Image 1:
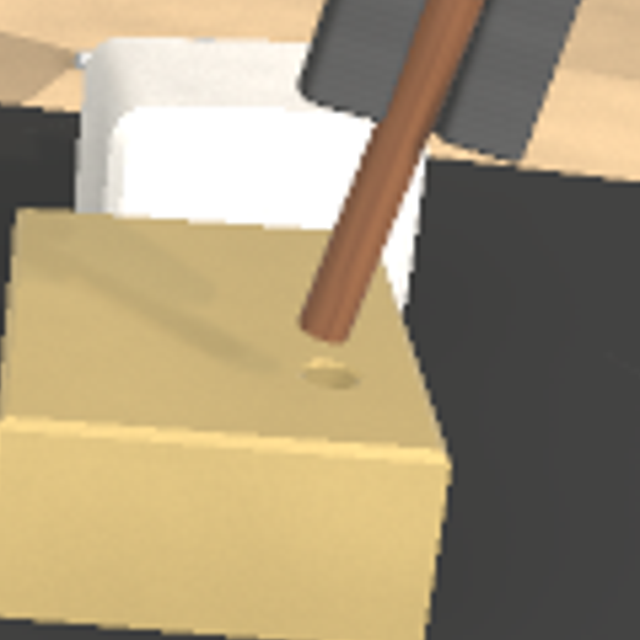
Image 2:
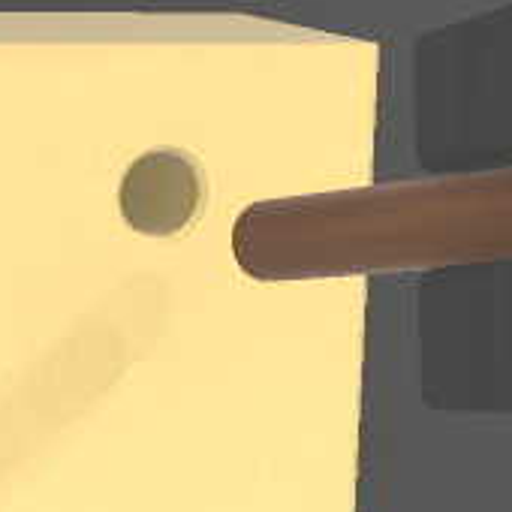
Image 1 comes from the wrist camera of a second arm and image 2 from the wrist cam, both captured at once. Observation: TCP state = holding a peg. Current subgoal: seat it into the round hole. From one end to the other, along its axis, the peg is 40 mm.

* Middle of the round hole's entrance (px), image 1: (330, 374)
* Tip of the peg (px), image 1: (322, 330)
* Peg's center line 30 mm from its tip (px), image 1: (423, 76)
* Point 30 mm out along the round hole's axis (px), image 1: (363, 117)
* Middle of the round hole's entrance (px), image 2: (162, 195)
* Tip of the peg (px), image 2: (268, 240)
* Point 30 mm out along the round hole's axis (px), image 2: (374, 273)
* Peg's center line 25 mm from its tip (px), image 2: (468, 219)
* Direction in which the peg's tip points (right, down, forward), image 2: [-0.57, 0.10, 0.82]
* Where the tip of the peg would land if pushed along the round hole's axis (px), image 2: (221, 223)
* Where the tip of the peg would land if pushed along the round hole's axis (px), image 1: (314, 391)

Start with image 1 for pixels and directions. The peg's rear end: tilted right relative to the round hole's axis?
Yes

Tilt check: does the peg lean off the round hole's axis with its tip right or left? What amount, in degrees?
Left, 13°

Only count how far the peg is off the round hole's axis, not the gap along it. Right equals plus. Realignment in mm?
1 mm

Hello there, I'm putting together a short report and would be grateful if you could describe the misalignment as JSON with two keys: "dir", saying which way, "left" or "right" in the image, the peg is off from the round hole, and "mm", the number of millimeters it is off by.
{"dir": "left", "mm": 1}

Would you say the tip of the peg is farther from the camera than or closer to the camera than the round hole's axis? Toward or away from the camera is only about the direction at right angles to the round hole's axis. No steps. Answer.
Closer

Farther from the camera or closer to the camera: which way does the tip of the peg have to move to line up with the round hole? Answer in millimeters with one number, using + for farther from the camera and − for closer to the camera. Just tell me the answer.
+5

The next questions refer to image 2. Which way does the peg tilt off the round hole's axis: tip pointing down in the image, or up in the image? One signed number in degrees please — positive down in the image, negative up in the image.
+12

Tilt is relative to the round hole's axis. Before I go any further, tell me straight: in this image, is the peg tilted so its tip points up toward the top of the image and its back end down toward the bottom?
No
